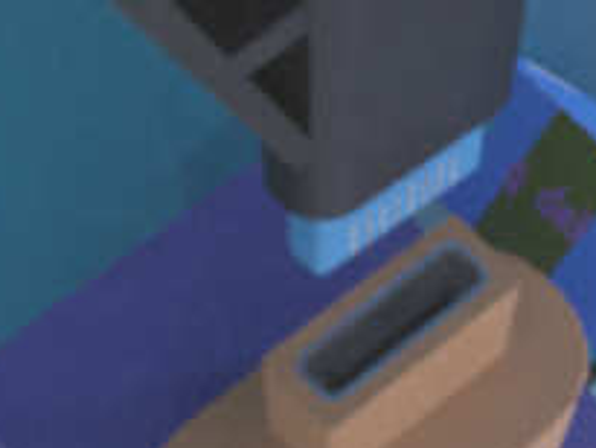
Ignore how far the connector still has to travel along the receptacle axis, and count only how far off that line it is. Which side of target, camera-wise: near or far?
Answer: Far.
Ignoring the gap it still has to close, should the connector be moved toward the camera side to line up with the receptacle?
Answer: Yes
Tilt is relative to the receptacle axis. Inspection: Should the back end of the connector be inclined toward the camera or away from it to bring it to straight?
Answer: The back end should be inclined 6° toward the camera.
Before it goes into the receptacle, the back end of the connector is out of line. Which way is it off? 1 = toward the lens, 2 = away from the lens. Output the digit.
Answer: 2
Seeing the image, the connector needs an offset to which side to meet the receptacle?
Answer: The right
